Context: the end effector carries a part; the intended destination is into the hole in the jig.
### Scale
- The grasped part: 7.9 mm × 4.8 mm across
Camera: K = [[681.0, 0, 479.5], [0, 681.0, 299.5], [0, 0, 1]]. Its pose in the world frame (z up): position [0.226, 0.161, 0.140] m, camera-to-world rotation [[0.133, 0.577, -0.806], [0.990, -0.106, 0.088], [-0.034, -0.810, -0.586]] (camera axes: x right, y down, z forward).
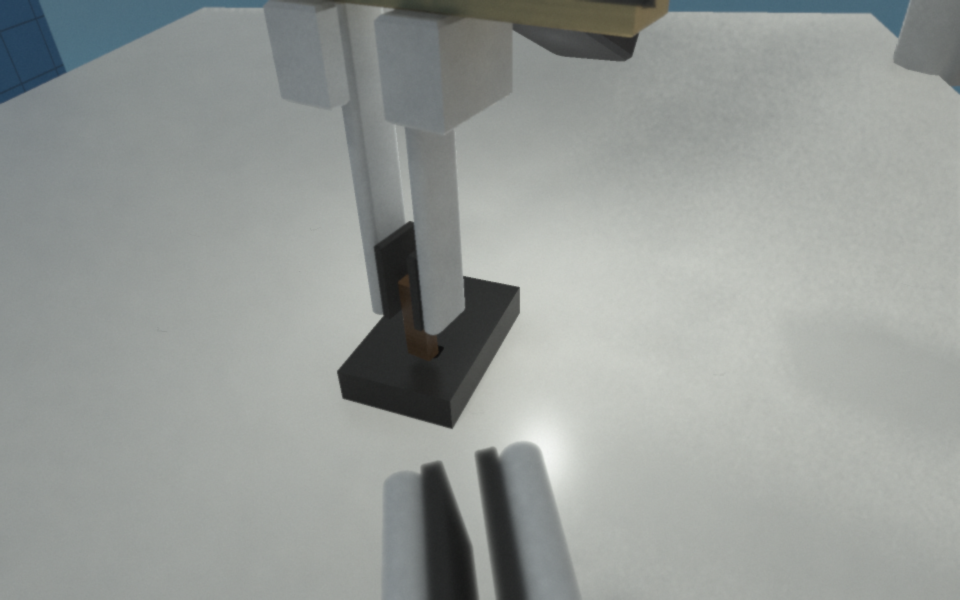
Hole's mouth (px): (427, 349)
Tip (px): (423, 352)
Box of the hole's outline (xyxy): [409, 340, 445, 359]
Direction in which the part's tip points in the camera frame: [0.05, 0.80, 0.60]
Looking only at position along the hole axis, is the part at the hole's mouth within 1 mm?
No
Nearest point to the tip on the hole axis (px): (426, 341)
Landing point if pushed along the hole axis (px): (424, 360)
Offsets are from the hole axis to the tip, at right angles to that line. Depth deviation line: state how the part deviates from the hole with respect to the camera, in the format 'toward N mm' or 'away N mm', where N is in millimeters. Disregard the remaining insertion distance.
toward 4.8 mm
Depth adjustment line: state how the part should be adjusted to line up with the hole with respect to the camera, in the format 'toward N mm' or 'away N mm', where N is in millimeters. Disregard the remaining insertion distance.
away 4.8 mm
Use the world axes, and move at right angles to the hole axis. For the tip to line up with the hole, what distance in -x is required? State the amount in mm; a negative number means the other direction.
4.8
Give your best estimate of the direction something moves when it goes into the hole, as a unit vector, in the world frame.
[0.00, 0.00, -1.00]
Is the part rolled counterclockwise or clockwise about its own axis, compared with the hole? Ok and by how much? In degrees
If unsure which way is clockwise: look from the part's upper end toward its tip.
Clockwise, 10 deg
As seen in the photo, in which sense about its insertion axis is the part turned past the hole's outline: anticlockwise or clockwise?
clockwise
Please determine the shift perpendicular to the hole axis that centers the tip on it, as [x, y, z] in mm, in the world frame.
[-4.8, 1.3, 0.0]
